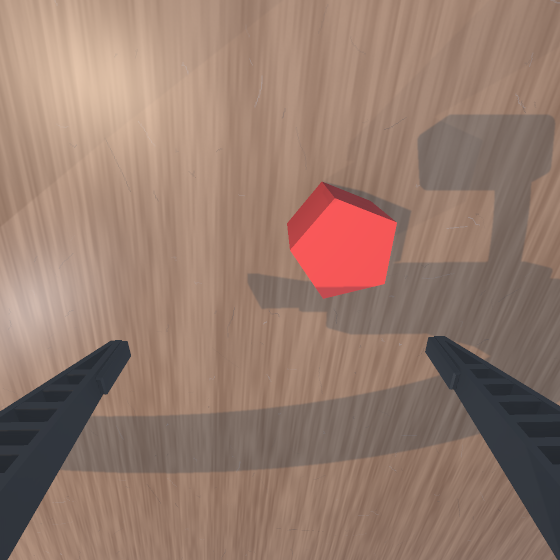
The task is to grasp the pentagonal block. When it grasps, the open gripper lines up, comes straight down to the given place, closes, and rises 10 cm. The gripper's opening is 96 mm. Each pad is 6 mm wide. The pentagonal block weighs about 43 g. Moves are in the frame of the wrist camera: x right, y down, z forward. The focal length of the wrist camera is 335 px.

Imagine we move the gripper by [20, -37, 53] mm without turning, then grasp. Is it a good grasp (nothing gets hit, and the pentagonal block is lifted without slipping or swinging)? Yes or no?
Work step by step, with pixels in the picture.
Open fingertips: [220, 248] and [419, 246]
Their height above the table: 14 mm
Way in: clear.
The fingers overlap it by 26 mm from their tips.
Width at the pads: 36 mm
Once gripped, the pads press on it about 20° from head-on.
Weight: about 43 g
Center of mass: [337, 237], 7 mm horizontally from the middle of where it's gripped
The pads can hold that.
Answer: Yes
